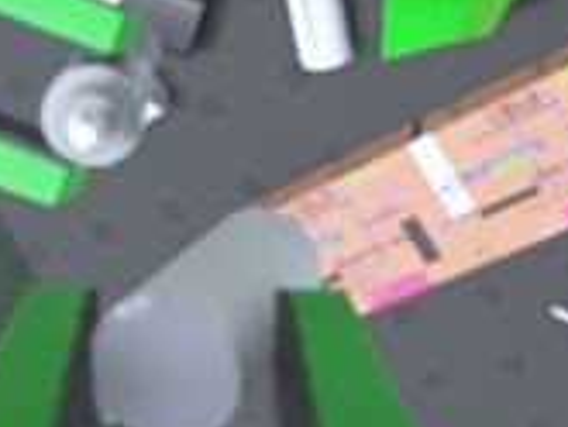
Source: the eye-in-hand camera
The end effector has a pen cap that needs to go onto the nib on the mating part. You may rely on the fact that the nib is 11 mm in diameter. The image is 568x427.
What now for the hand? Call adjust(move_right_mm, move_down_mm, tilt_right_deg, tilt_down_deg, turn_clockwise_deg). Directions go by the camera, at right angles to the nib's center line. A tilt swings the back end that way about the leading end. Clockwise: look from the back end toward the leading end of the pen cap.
adjust(-24.9, -14.9, 20, 1, 0)
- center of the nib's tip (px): [83, 136]
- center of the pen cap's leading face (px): [263, 267]
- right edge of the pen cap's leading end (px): [323, 274]
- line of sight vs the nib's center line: 13.3 degrees
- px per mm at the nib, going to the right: 7.1
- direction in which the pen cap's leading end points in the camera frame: [0.38, -0.28, 0.88]
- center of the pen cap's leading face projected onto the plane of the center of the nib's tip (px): [257, 239]
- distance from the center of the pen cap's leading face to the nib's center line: 2.9 cm
